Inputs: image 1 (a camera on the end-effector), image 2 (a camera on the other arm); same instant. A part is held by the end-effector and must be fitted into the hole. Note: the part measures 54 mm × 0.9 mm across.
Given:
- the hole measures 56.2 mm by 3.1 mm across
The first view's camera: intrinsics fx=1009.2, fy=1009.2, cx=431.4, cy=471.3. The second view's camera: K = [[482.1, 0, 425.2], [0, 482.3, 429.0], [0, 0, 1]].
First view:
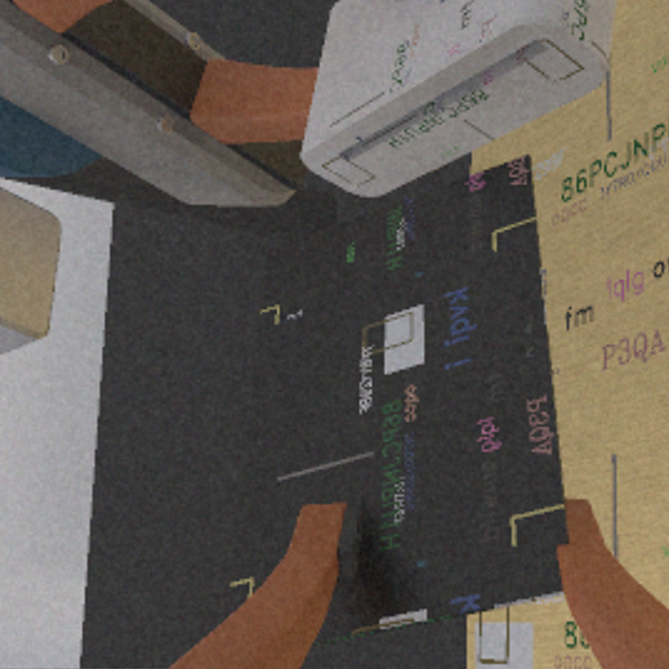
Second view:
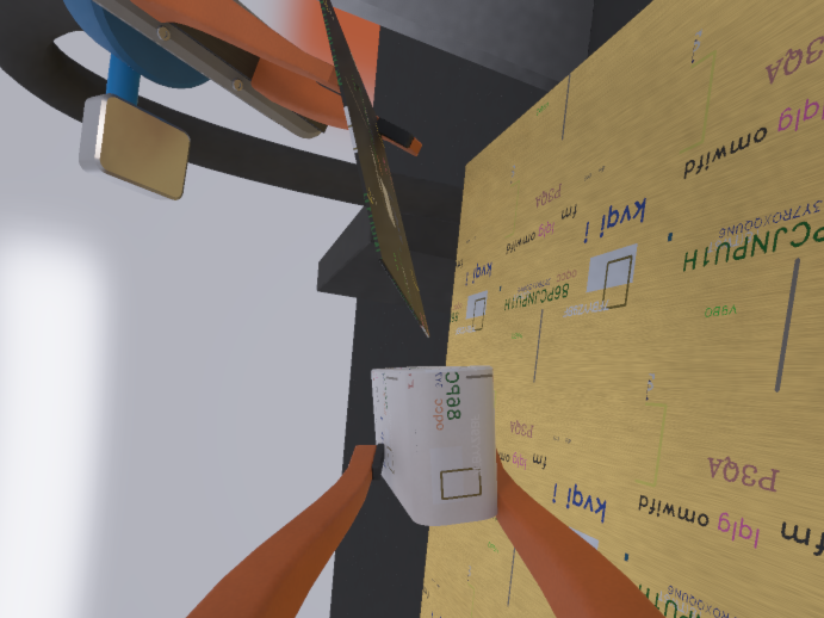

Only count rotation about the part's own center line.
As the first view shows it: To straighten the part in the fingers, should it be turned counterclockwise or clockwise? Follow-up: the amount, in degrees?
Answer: clockwise, 23 degrees
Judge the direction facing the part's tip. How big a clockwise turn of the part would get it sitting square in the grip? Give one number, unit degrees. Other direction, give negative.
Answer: -23
